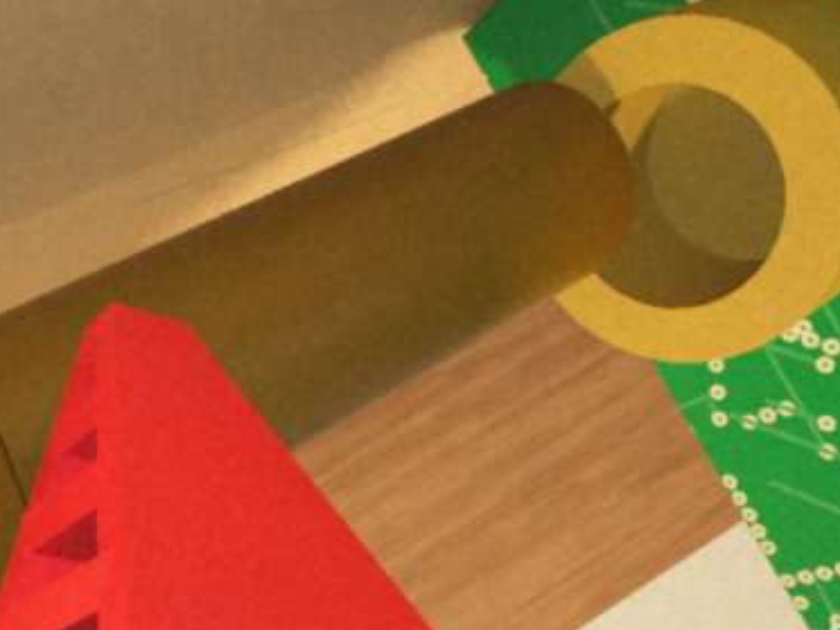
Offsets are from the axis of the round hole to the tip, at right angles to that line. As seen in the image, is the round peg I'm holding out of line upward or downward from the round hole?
upward

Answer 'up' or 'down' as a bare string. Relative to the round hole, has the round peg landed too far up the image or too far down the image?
up

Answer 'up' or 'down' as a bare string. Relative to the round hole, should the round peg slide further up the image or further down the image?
down

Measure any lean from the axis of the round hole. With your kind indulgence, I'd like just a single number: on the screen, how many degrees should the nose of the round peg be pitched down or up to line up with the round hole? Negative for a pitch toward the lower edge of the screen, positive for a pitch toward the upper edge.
-2.0°

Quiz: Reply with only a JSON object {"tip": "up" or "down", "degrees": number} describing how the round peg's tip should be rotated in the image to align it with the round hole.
{"tip": "down", "degrees": 2.0}

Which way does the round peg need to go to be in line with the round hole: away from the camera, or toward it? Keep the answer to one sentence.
It needs to go toward the camera.

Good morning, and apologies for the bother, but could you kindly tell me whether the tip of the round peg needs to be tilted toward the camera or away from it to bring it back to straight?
Away
